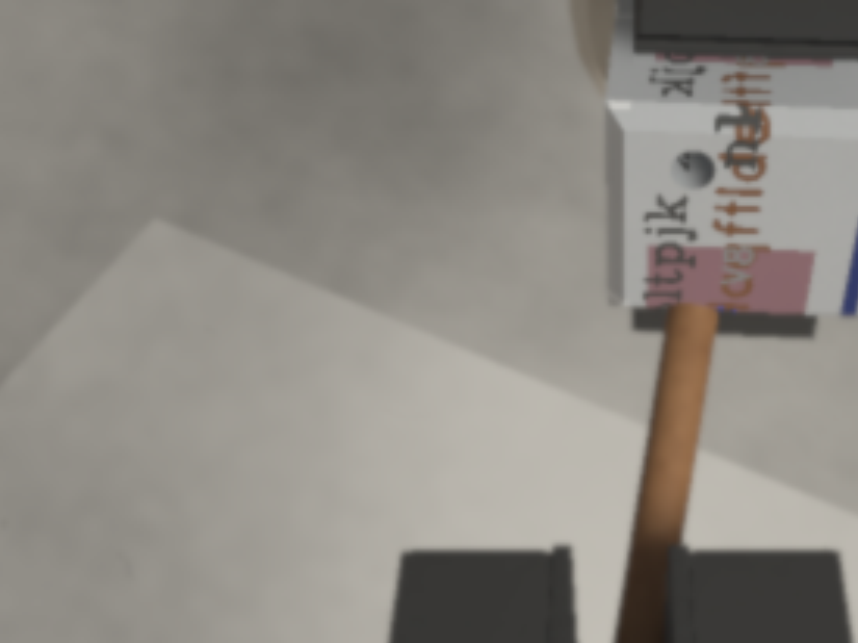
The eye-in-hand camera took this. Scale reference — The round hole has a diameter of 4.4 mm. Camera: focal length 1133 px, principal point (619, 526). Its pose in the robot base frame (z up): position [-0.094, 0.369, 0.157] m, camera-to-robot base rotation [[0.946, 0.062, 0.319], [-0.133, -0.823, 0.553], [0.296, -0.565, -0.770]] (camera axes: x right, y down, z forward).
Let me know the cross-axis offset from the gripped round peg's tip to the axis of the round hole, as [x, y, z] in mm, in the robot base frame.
[1.1, -0.3, -5.2]
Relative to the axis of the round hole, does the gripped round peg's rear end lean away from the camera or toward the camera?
Away
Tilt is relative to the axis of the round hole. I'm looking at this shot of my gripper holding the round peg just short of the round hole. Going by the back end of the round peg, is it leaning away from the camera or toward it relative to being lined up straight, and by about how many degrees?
Away from the camera, 29.2°
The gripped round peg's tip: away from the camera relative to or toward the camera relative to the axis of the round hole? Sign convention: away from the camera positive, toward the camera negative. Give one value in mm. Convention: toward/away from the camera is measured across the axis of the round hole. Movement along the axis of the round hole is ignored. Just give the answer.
-5.4
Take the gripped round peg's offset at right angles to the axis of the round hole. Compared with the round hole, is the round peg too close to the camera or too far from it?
Too close
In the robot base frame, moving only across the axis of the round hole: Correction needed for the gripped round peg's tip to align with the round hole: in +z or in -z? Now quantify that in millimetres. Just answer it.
-z, 5.2 mm
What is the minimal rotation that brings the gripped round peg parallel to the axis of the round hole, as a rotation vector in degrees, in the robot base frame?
[-29, 6, -3]
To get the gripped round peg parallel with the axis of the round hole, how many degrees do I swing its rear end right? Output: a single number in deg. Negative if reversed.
6.4
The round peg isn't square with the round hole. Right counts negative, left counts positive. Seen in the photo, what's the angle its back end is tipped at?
6.4°
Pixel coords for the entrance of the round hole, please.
(692, 170)
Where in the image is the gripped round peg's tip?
(692, 312)
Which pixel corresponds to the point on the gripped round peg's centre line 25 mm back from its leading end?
(642, 627)
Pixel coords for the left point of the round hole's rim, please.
(670, 169)
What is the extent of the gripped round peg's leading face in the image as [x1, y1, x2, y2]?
[667, 302, 718, 321]
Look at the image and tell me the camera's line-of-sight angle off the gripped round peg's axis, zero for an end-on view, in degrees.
70.9°
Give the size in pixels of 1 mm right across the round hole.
10.4
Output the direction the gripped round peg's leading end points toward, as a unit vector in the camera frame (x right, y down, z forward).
[0.16, -0.98, 0.14]
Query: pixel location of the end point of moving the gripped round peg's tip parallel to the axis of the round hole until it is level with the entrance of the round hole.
(700, 120)
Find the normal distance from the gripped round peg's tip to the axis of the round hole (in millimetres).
5.4 mm
